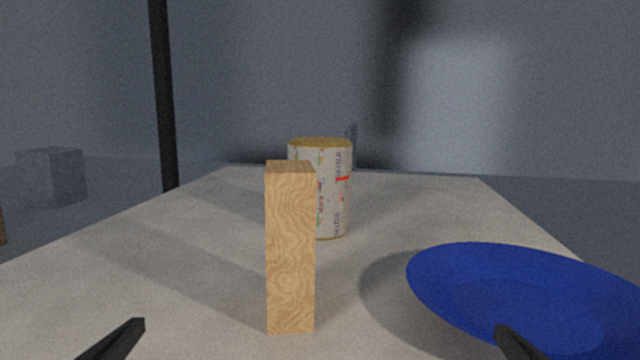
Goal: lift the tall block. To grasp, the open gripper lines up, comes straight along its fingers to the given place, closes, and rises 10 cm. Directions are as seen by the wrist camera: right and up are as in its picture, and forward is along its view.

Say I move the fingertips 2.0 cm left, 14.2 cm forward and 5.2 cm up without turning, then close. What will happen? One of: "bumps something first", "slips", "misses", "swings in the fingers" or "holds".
holds
